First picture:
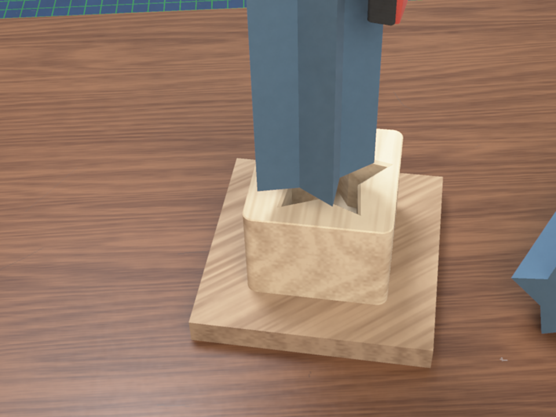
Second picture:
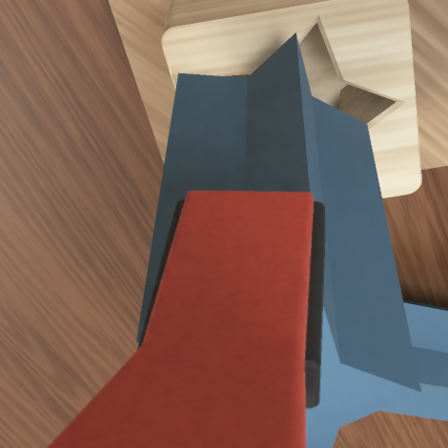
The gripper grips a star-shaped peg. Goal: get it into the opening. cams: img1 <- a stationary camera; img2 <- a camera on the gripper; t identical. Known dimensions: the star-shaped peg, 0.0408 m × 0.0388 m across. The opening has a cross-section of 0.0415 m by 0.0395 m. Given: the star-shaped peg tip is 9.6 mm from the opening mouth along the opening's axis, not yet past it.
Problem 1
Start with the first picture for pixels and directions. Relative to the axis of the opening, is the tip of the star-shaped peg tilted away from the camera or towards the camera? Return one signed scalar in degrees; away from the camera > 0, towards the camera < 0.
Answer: 0

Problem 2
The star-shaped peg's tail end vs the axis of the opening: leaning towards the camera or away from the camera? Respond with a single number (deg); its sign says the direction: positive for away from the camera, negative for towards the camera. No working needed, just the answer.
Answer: 0

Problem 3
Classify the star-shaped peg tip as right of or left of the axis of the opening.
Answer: Left

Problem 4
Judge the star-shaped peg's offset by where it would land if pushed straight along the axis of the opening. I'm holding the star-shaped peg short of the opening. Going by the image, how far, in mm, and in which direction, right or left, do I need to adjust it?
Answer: 5.5 mm, right

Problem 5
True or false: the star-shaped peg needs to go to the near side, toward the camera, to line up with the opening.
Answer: False

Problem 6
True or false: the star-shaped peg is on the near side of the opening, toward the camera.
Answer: True

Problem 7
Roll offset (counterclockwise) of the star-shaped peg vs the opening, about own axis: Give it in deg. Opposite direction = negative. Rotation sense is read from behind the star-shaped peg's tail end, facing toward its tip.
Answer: -8

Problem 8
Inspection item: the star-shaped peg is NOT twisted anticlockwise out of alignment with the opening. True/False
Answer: True

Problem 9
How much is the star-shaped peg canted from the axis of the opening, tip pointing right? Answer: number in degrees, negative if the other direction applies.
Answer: 0
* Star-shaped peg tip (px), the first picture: x=309, y=164
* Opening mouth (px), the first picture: x=325, y=172
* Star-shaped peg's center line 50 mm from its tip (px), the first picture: x=309, y=38
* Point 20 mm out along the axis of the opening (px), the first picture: x=326, y=127
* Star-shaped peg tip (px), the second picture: x=267, y=127
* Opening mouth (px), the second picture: x=302, y=119
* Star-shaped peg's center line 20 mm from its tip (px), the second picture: x=269, y=178
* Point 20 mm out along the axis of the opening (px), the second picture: x=306, y=166
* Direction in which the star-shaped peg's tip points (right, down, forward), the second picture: [-0.08, -0.70, 0.71]
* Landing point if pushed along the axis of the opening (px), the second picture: x=267, y=105
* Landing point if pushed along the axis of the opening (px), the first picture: x=309, y=185
